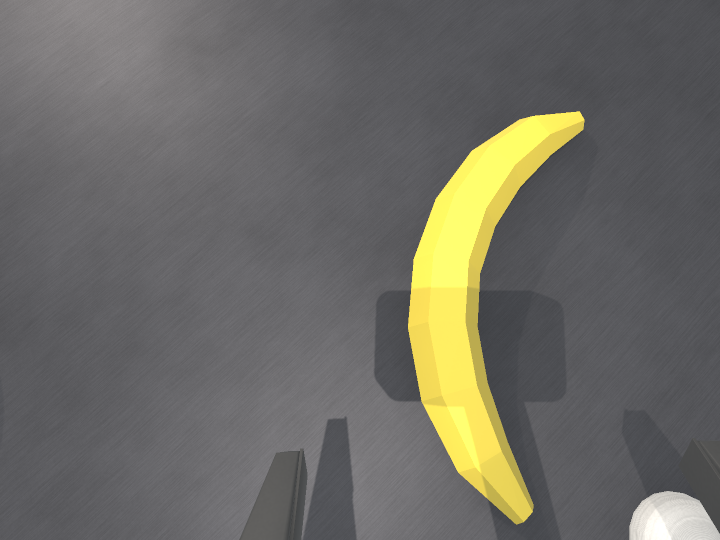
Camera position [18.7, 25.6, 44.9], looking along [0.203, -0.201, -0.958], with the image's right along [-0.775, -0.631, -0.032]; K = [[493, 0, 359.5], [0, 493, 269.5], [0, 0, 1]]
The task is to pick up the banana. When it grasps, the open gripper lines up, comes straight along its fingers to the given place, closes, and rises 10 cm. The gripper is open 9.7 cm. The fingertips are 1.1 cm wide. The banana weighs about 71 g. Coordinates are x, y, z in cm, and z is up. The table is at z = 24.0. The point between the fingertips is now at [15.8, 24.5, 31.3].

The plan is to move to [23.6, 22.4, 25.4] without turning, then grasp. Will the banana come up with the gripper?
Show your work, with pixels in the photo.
Open fingertips: [215, 279] and [450, 271]
Their height above the table: 1.4 cm
Way in: a finger hits the banana at [458, 315].
Answer: No.
